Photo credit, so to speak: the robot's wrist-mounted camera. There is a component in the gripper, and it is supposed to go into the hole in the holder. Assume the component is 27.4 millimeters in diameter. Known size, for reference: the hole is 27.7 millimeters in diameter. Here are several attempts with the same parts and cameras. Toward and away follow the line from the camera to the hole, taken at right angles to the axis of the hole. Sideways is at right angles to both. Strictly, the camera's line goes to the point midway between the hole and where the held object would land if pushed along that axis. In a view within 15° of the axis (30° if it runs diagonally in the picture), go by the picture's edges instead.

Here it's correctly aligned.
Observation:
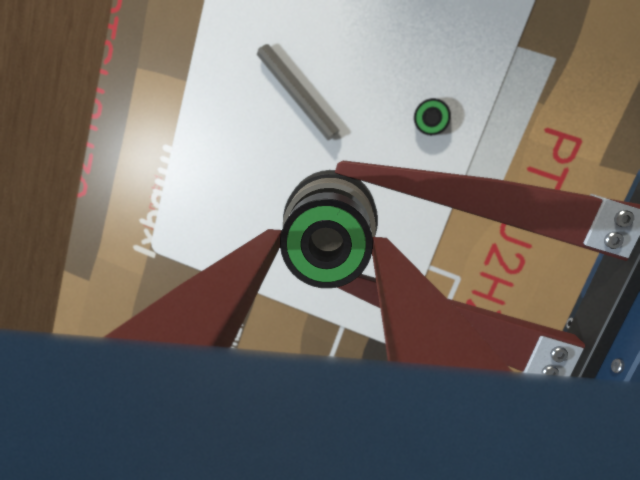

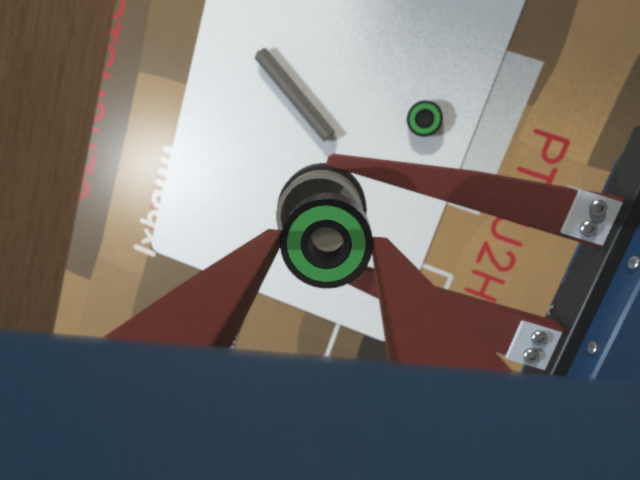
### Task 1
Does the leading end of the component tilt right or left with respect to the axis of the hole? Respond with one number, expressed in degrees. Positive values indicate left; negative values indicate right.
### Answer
0.0
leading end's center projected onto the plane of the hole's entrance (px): [330, 223]

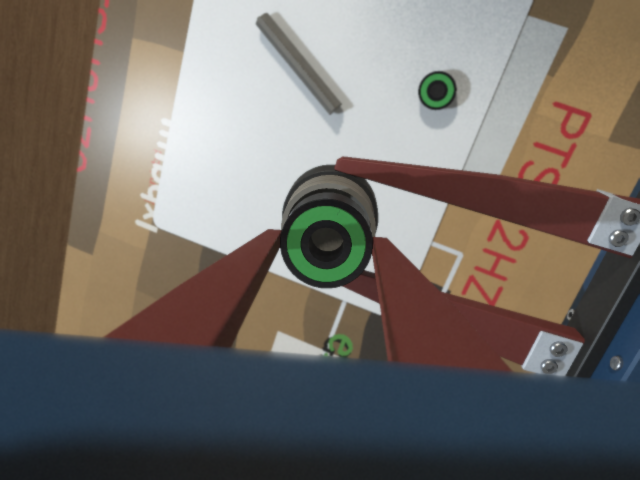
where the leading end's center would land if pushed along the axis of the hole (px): [328, 229]

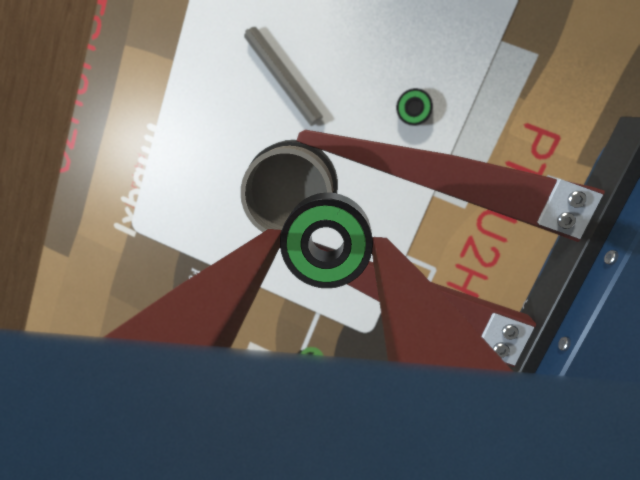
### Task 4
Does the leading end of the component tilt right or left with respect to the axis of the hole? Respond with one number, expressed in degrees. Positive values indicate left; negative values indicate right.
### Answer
-0.6
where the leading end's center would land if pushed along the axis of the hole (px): [329, 226]

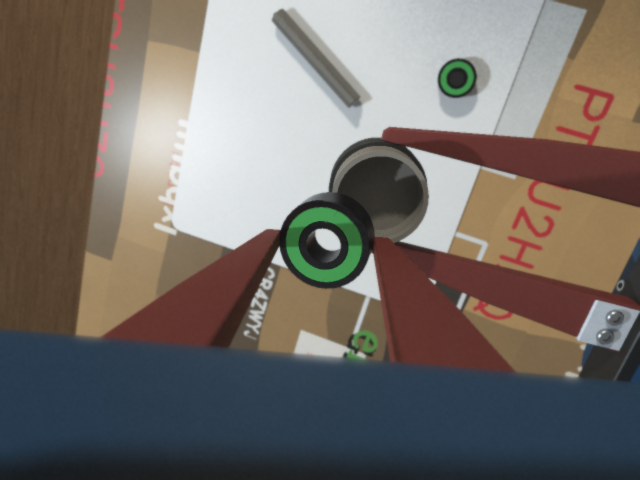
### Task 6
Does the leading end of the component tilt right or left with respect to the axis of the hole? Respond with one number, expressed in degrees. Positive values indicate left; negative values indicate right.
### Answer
-9.9
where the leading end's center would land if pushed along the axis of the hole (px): [332, 228]

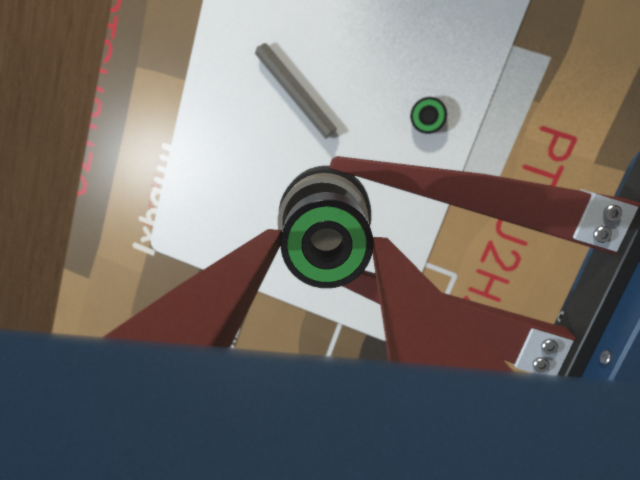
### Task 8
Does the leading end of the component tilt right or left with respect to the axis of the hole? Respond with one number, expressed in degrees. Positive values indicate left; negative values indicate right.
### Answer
3.6
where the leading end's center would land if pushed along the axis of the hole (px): [327, 226]

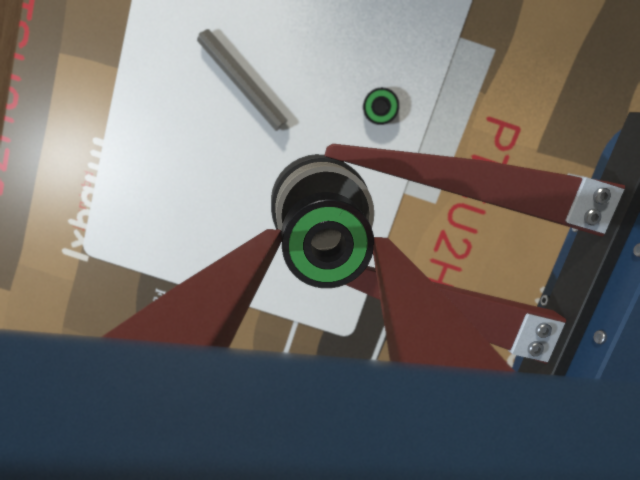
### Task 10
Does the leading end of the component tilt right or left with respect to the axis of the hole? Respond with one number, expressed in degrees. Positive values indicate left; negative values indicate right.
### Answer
-1.6
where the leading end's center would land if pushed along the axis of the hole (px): [324, 234]

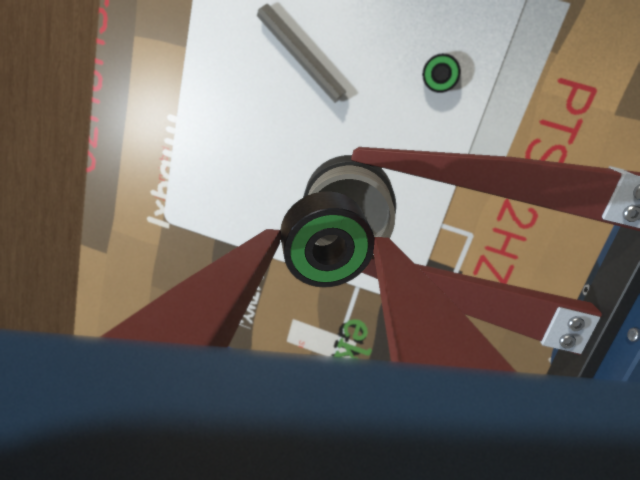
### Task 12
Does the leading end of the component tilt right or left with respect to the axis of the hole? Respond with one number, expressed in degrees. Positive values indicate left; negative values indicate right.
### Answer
12.7
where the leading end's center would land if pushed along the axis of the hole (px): [325, 219]
